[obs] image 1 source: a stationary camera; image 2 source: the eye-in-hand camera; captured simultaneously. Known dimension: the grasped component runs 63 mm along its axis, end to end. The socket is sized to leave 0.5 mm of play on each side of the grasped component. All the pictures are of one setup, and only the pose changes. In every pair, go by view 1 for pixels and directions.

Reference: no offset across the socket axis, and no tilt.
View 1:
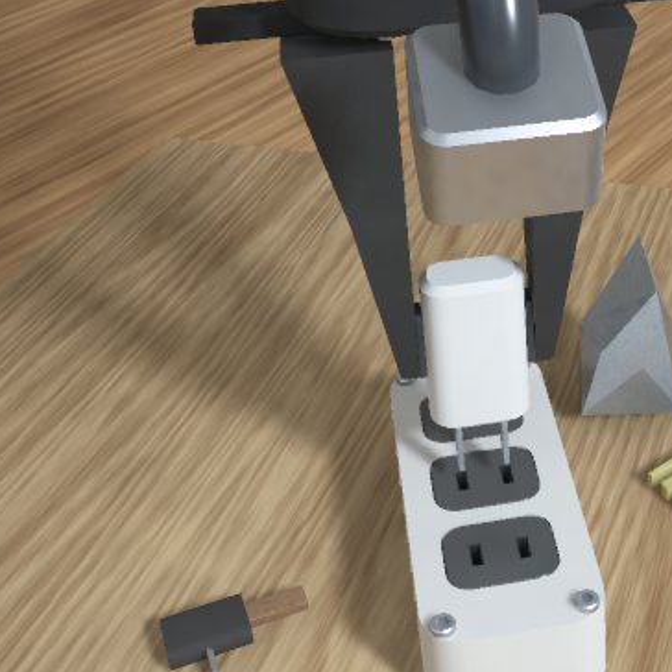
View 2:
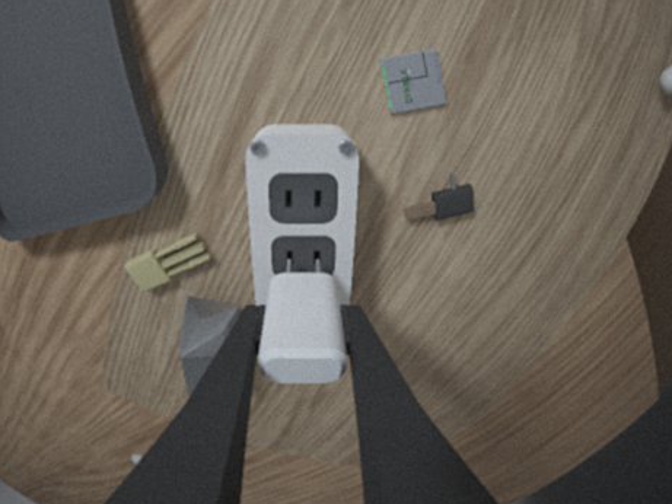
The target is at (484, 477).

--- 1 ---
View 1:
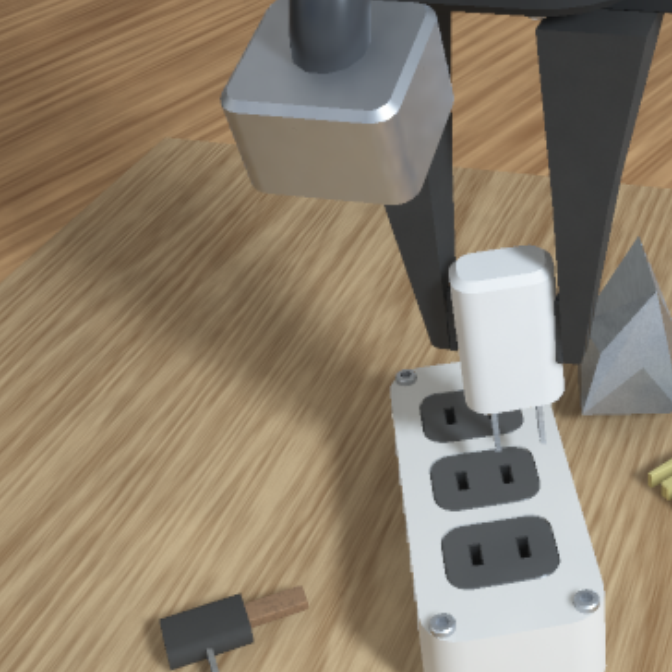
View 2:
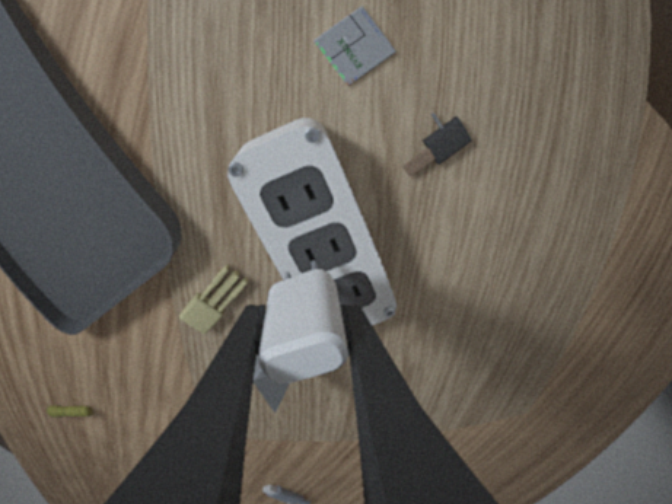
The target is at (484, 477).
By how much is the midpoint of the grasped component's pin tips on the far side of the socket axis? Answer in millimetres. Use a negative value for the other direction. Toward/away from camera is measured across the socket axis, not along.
1.8
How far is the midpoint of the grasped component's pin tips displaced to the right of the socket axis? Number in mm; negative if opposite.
10.6
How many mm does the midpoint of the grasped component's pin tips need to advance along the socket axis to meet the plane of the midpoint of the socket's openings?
10.6 mm

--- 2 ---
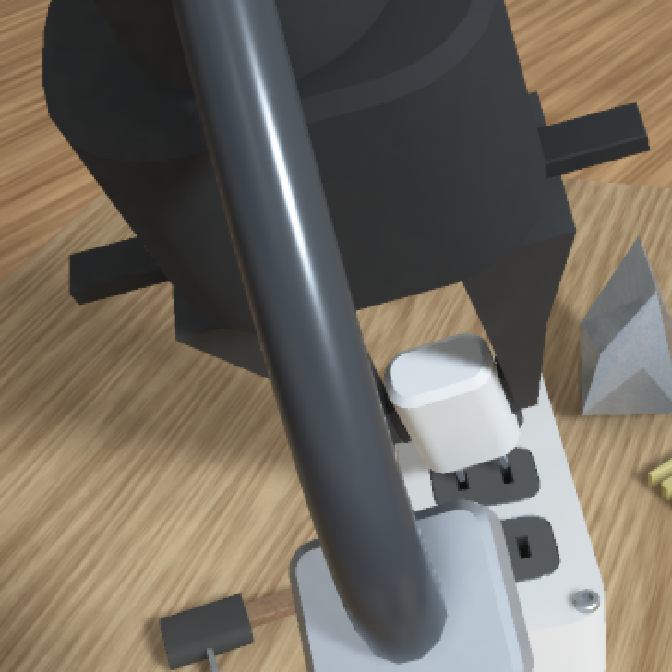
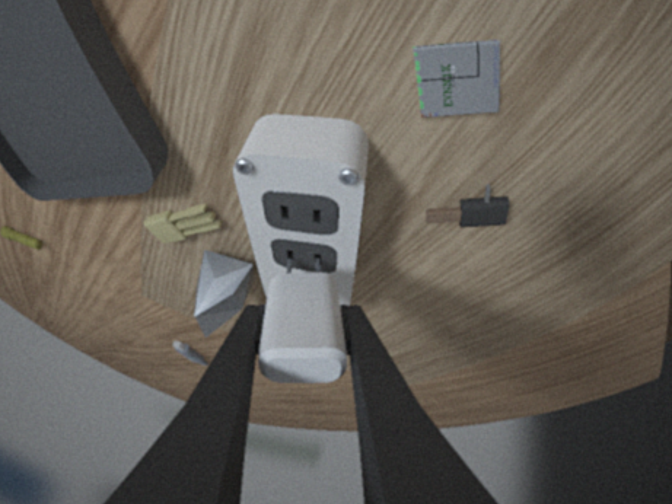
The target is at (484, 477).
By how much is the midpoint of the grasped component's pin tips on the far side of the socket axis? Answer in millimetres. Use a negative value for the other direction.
2.1
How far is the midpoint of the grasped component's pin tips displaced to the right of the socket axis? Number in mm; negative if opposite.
-0.3
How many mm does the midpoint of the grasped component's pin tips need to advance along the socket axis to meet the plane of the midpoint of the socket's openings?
2.7 mm

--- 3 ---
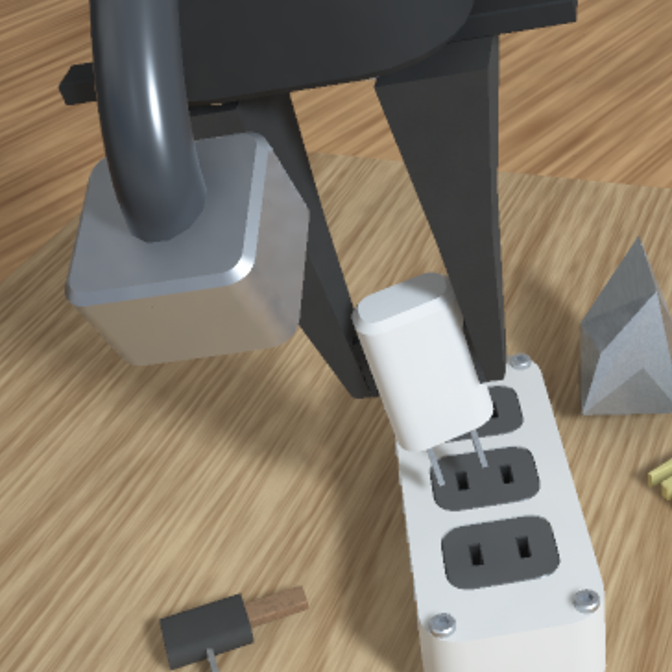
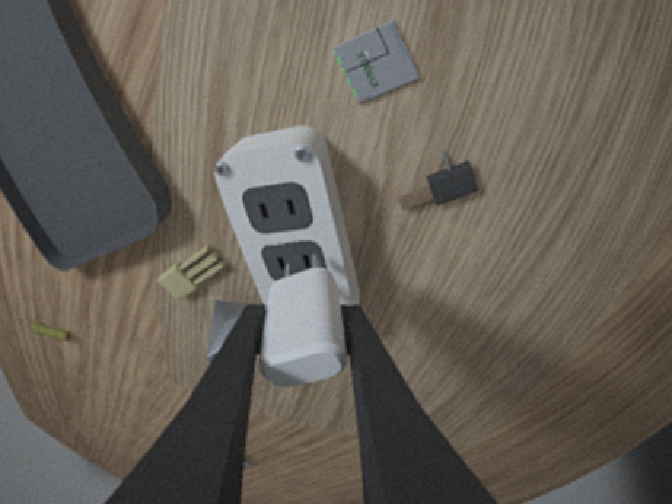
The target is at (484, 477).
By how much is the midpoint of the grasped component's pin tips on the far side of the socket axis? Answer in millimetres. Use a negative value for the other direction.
-3.9
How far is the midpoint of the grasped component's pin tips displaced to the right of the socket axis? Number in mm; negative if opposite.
-6.4
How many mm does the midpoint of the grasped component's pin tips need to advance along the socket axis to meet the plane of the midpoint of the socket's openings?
6.8 mm

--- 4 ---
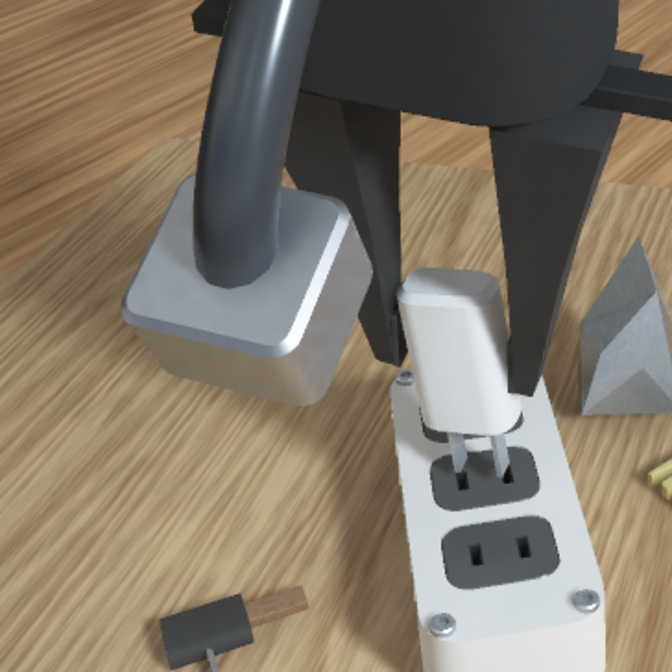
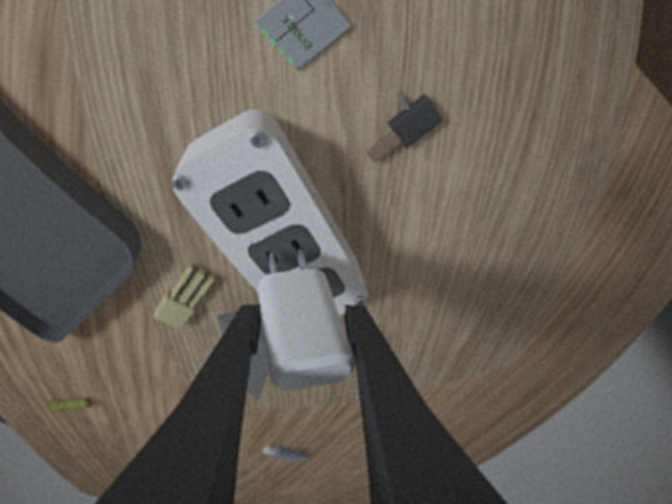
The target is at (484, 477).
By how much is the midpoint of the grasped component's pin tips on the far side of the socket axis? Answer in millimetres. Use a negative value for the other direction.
-0.1
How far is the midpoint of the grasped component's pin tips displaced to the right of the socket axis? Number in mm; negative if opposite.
-0.4
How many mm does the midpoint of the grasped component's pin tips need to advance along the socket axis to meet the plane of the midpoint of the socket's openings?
3.4 mm
